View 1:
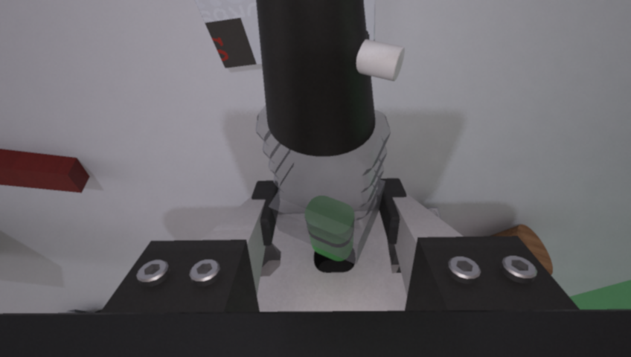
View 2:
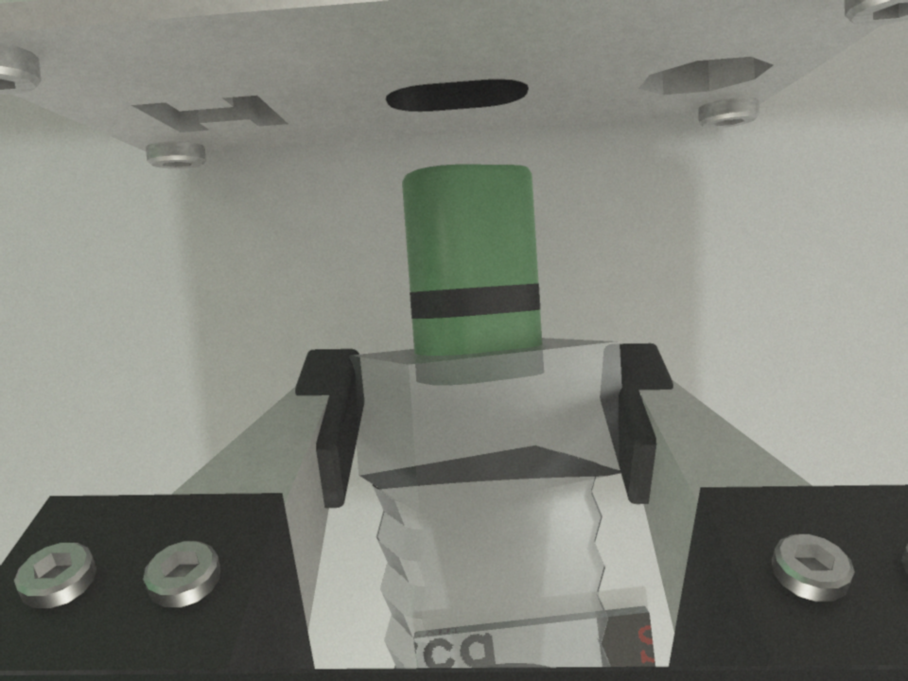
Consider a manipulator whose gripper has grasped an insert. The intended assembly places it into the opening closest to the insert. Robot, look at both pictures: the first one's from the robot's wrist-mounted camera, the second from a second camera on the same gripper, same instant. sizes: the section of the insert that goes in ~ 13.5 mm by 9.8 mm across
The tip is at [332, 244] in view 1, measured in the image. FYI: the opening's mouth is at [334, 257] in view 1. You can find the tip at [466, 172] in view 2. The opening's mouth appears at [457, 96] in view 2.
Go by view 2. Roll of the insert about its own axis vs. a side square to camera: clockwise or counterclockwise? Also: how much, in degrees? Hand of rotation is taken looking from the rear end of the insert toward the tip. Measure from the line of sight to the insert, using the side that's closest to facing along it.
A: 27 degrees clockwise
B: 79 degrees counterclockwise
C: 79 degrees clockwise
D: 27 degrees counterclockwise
A

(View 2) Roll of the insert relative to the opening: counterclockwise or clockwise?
Clockwise

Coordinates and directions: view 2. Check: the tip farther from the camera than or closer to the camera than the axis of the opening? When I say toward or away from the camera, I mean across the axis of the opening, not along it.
Farther

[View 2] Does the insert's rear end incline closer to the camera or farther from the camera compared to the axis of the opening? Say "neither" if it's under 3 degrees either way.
neither

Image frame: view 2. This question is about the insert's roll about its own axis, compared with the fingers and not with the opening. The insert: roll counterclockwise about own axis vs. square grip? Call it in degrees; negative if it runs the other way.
-26
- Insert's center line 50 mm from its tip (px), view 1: [322, 147]
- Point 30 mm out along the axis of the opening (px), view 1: [331, 218]
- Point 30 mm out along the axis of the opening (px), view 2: [476, 387]
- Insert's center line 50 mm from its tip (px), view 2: [497, 632]
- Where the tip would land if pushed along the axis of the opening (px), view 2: [461, 100]
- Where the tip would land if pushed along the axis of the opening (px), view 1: [332, 252]
